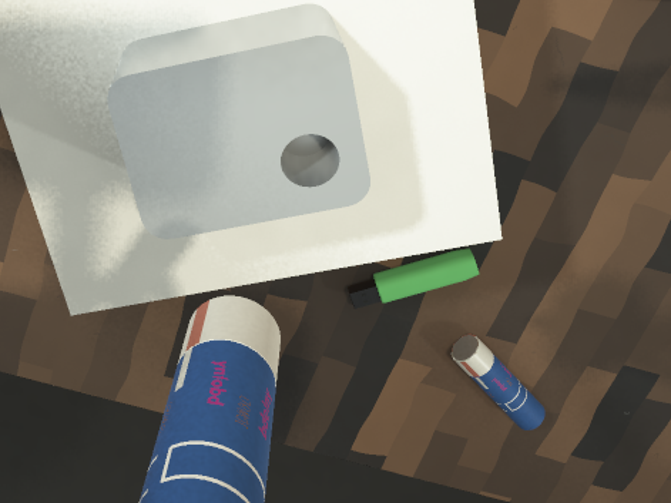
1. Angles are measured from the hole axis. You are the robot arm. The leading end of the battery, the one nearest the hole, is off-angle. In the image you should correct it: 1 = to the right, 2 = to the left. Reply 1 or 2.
2
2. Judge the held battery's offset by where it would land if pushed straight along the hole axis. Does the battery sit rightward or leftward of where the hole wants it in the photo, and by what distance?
Leftward, 18.9 mm
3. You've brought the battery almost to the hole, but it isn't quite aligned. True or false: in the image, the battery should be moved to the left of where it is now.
False
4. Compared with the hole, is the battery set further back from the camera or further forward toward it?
Further forward
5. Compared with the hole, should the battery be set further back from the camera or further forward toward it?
Further back
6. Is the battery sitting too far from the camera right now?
No
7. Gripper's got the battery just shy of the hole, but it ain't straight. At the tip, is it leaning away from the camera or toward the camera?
Away
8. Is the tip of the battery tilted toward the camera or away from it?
away
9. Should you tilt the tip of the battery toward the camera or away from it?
toward
